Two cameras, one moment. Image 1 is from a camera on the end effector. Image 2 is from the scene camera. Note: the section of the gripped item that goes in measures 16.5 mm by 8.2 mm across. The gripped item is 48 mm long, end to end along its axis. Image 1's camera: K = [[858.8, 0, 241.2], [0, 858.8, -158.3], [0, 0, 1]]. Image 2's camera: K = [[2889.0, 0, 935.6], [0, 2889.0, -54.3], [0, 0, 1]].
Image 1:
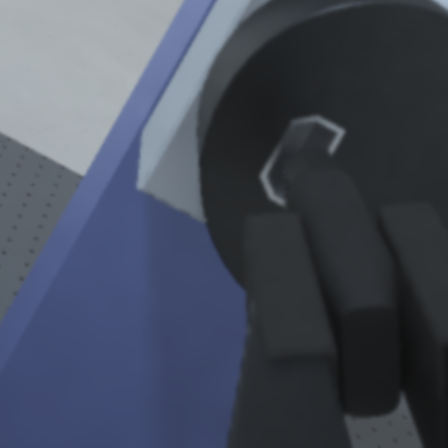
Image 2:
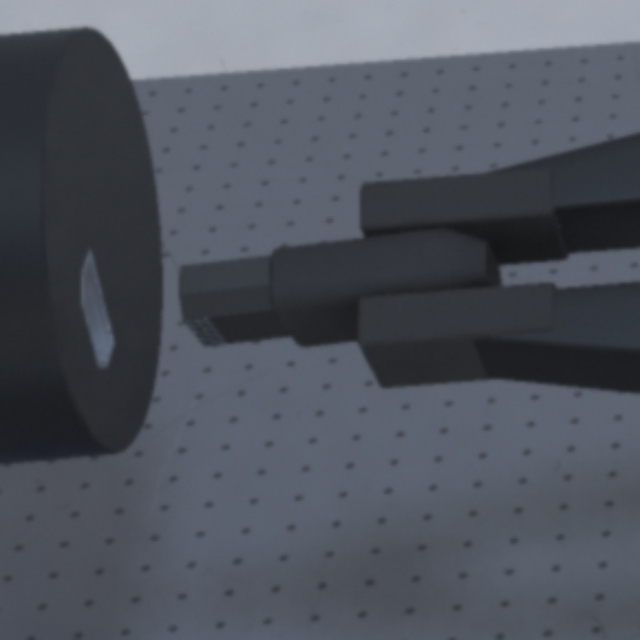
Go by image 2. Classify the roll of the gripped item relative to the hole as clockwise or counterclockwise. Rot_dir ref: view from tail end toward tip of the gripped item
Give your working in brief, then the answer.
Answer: Across its tip, its midline runs from (193, 334) to (194, 285)
Matched to the hole, that would run from (189, 325) to (197, 294)
So it's rolled about 32° counterclockwise
So: Counterclockwise

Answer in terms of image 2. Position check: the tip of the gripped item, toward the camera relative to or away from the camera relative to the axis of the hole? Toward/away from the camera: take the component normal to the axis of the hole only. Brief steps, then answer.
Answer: Image 2: tip at (193, 309), hole at (96, 315)
Image 1: tip at (306, 194), hole at (298, 159)
Let g be the gap along the axis, d the offset away from image 2's camera, and s the offset downward in image 2
s ≈ 0.6 mm
In image 2 it looks 14.7 mm out along the axis: 0.96 g + 0.27 d = 14.7
In image 1 it looks 5.8 mm out along the axis: 0.42 g + 0.9 d + 0.11 s = 5.8
Solving: g = 15.6 mm, d = -0.9 mm
So: Toward

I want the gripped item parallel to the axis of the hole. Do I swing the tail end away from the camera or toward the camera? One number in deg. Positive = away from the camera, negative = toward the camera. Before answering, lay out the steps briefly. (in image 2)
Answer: Tip at (193, 309)
30 mm back along its center line: (383, 287)
If it were straight, that would be at (384, 292)
The difference has a component of 0.9 px toward the camera
At about 1.15 px/mm, that's 0.9 / 1.15 = 0.8 mm
Its tail end leans asin(0.8 / 30) = 2° that way, so its tip points away from the camera
So: 2

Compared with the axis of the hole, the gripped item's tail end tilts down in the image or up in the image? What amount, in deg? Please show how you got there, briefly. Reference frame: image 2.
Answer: Tip at (193, 309)
30 mm back along its center line: (383, 287)
If it were straight, that would be at (384, 292)
The difference has a component of 4.9 px up in the image
At about 6.4 px/mm, that's 4.9 / 6.4 = 0.8 mm
Its tail end leans asin(0.8 / 30) = 2° that way, so its tip points down in the image
So: Up, 2°
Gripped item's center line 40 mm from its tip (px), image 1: (357, 326)
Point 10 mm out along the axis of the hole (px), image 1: (306, 183)
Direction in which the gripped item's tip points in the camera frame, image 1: [-0.09, -0.02, 1.00]
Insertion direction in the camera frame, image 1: [-0.08, -0.06, 1.00]
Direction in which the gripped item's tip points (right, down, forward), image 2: [-0.99, 0.12, 0.00]
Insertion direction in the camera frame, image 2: [-1.00, 0.09, -0.02]
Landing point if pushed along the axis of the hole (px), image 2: (94, 319)
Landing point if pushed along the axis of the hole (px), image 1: (294, 157)

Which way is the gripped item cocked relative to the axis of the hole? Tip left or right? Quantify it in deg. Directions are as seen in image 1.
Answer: Left, 1°

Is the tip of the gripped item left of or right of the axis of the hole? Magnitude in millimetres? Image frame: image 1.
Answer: Left, 0.7 mm
